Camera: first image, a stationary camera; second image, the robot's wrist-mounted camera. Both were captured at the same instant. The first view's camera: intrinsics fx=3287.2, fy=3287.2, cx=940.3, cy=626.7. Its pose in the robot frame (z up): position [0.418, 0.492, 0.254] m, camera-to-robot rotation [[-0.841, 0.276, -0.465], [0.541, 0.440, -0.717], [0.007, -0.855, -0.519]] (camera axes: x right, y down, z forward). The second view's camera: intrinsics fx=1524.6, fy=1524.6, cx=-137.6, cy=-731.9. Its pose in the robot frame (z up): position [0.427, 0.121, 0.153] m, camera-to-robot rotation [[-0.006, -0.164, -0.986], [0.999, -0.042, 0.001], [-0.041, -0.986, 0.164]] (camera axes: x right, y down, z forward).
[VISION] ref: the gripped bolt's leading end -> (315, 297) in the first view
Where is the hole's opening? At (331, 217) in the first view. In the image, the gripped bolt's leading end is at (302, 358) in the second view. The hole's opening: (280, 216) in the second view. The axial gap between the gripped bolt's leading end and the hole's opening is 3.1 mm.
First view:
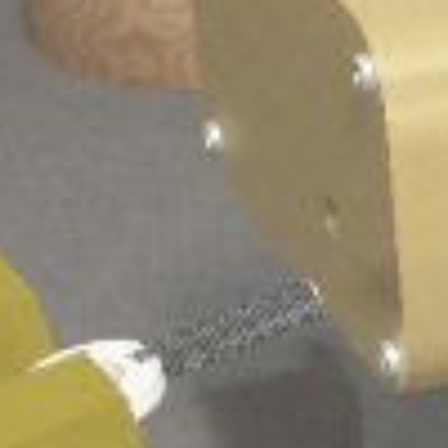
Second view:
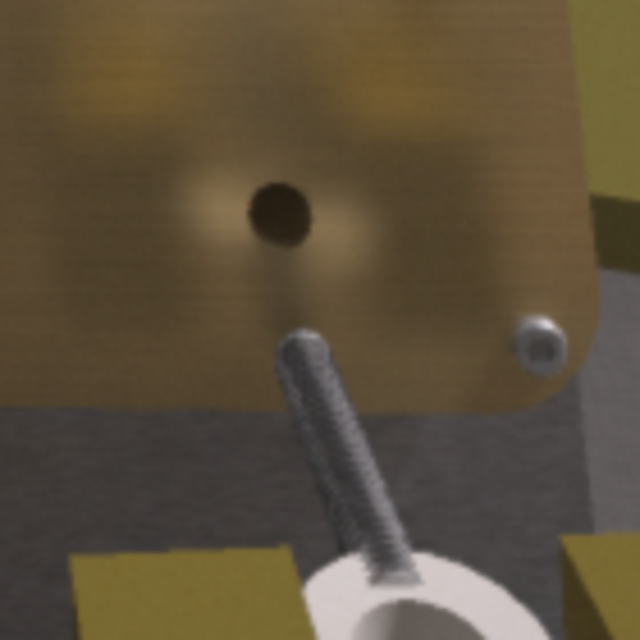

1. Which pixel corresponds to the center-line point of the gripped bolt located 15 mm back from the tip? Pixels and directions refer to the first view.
(199, 345)

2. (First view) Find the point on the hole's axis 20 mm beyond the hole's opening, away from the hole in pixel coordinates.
(165, 248)

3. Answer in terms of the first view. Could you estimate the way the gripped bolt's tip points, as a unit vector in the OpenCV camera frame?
[0.84, -0.41, 0.36]

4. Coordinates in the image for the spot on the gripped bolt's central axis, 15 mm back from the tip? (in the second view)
(359, 508)

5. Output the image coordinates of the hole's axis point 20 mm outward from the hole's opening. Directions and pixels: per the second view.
(323, 340)

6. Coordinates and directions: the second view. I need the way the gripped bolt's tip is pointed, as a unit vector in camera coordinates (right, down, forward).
[0.01, -0.01, 1.00]

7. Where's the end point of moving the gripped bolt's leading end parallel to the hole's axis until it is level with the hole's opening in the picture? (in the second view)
(296, 338)

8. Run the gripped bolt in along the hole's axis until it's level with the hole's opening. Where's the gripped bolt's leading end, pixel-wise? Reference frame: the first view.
(340, 292)

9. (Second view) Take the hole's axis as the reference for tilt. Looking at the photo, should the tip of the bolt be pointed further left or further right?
It should be pointed further right.

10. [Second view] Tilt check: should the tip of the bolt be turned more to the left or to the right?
right

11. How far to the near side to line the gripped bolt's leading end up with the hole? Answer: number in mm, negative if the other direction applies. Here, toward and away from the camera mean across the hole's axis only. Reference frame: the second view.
9

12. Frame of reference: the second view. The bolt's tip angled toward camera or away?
toward

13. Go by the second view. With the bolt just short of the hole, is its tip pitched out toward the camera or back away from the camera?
Out toward the camera

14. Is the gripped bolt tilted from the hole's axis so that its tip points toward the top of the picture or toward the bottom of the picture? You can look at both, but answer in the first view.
up
